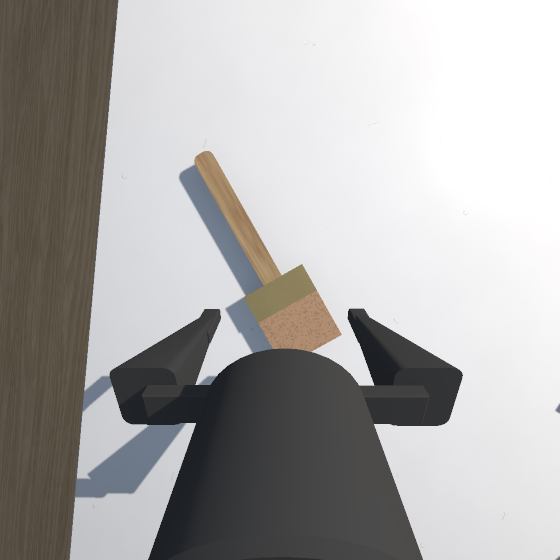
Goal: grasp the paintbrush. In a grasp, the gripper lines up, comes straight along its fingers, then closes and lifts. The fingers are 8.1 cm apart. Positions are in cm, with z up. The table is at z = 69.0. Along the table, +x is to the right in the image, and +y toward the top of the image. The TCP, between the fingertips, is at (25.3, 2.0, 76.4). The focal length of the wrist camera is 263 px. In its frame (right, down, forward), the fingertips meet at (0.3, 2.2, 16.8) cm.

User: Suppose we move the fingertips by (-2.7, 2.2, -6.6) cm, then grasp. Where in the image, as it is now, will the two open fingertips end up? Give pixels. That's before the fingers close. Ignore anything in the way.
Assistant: (208, 277) and (299, 277)

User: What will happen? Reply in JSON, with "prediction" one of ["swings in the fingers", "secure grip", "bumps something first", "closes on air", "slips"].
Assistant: {"prediction": "bumps something first"}

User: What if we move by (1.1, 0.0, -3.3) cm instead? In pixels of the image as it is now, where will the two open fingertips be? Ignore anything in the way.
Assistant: (245, 307) and (351, 306)

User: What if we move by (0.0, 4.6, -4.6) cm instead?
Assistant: (234, 248) and (334, 247)

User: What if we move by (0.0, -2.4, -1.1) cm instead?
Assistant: (224, 346) and (343, 346)

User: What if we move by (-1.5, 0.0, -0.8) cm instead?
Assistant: (201, 312) and (322, 311)

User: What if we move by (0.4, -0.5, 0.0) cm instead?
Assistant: (226, 322) and (353, 322)

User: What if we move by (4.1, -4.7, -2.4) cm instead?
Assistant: (284, 372) and (395, 372)

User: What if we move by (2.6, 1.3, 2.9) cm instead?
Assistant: (257, 299) and (411, 298)

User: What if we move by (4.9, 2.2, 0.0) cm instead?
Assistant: (298, 279) and (426, 278)
